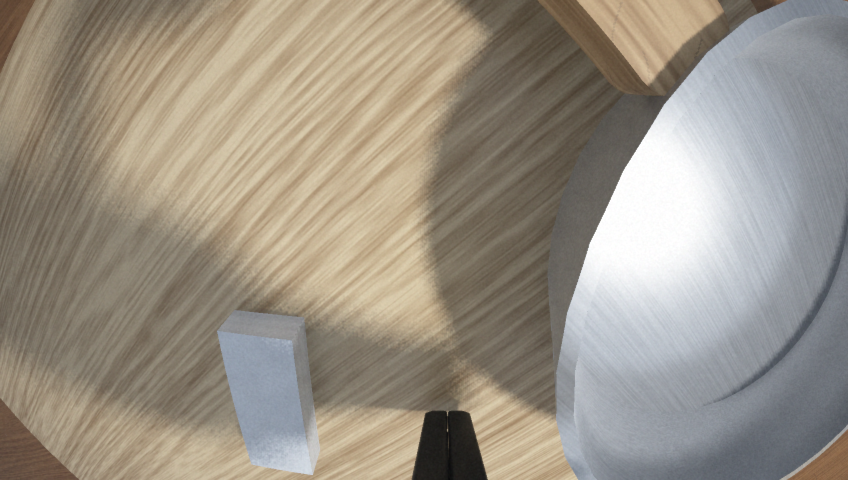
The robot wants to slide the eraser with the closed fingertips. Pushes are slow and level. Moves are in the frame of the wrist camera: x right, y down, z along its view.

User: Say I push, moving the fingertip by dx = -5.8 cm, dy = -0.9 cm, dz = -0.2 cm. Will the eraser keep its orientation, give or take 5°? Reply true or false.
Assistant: false

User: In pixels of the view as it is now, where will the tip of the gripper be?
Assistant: (257, 382)

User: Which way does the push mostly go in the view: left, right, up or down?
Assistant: left

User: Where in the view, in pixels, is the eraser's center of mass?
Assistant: (273, 399)

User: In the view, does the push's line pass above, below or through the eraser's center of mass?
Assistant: Above it
